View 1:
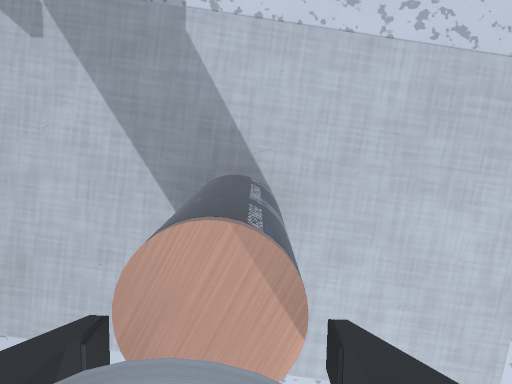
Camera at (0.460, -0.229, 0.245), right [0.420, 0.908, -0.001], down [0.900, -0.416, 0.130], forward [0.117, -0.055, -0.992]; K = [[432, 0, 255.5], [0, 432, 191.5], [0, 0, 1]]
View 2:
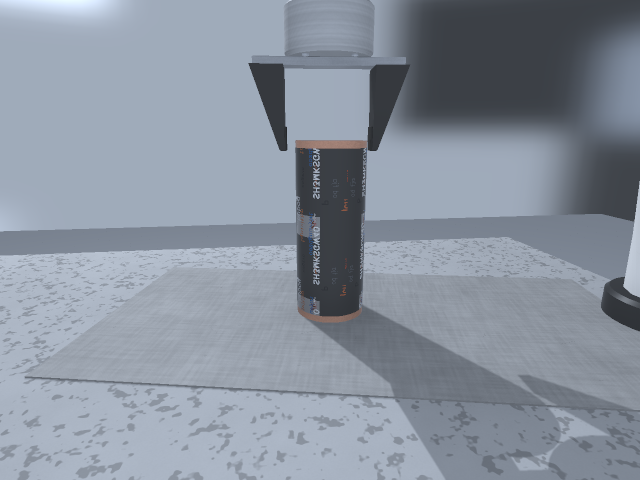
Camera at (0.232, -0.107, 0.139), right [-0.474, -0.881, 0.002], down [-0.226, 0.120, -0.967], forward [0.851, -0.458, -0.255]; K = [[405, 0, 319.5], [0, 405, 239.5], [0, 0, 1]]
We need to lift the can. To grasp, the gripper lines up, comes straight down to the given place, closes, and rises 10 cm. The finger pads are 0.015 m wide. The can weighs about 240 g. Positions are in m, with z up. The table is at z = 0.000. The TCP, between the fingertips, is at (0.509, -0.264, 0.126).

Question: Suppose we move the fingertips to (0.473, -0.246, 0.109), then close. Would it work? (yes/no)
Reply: no

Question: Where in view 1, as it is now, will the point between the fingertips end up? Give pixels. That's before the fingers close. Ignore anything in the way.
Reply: (224, 195)
